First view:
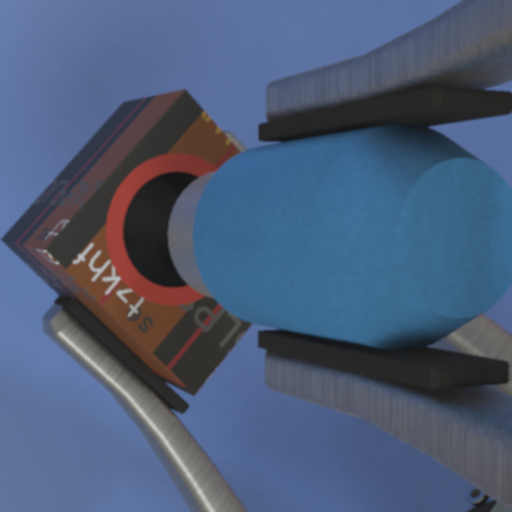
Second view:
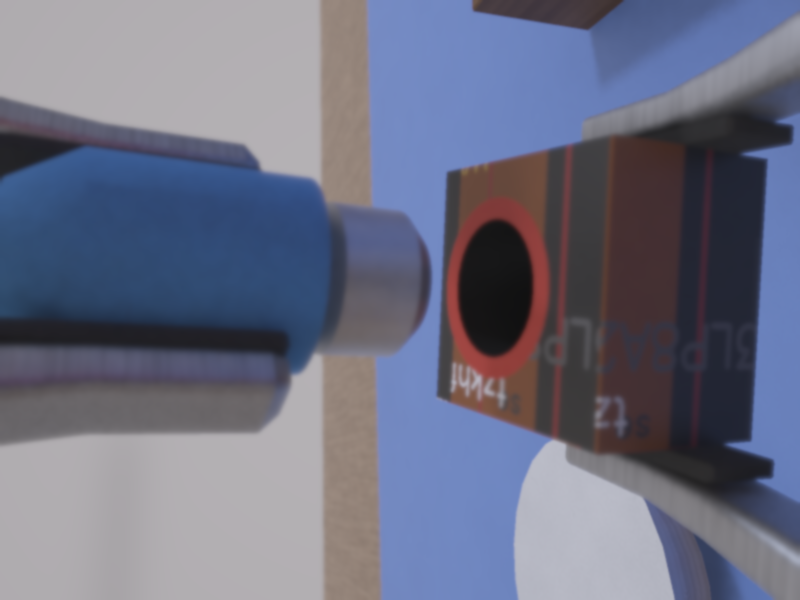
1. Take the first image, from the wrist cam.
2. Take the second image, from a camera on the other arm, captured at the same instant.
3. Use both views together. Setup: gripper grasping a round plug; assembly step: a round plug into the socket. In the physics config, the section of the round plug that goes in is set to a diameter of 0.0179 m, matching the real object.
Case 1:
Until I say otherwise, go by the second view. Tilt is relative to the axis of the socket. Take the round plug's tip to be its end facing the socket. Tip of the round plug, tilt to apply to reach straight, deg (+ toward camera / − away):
-2°
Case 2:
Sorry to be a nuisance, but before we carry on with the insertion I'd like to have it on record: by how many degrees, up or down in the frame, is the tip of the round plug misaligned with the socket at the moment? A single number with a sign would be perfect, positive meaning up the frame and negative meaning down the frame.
-2°
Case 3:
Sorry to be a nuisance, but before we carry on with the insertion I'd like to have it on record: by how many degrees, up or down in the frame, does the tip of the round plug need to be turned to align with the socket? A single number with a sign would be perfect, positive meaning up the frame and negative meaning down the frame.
+2°
